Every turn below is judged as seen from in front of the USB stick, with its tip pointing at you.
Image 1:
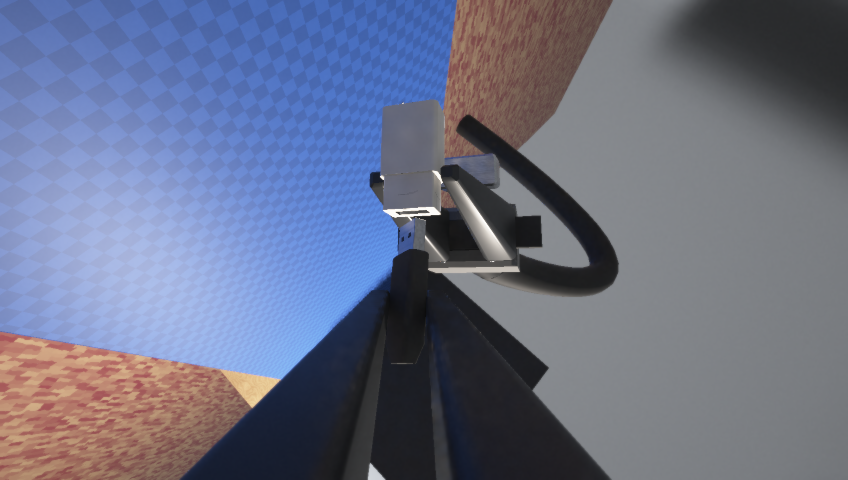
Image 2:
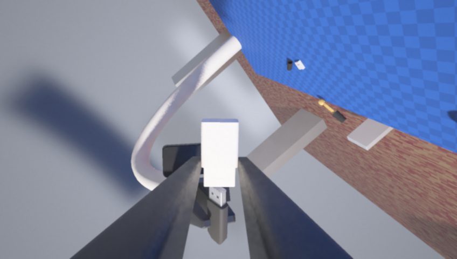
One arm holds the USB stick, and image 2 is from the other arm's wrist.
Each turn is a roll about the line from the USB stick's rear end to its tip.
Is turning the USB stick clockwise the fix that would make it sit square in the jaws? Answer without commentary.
Yes
